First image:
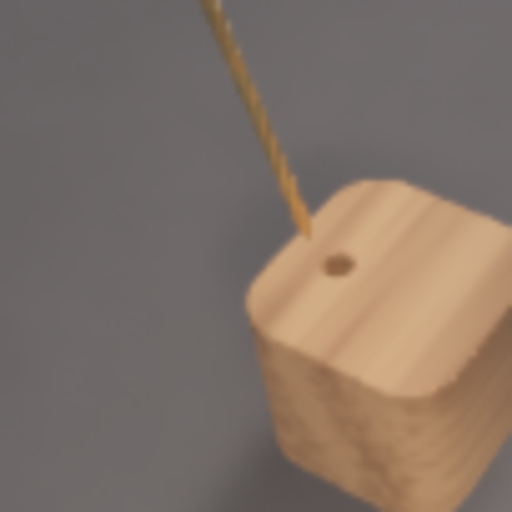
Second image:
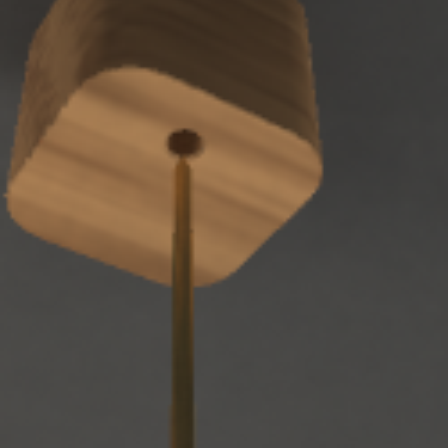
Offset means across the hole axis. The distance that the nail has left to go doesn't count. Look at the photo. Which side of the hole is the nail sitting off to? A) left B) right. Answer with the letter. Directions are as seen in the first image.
A
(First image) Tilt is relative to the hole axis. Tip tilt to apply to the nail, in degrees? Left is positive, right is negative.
+10°
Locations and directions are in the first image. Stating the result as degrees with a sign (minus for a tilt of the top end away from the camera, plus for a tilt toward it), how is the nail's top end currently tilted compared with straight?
-3°
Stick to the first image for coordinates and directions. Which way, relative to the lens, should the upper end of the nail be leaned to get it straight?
Toward the lens
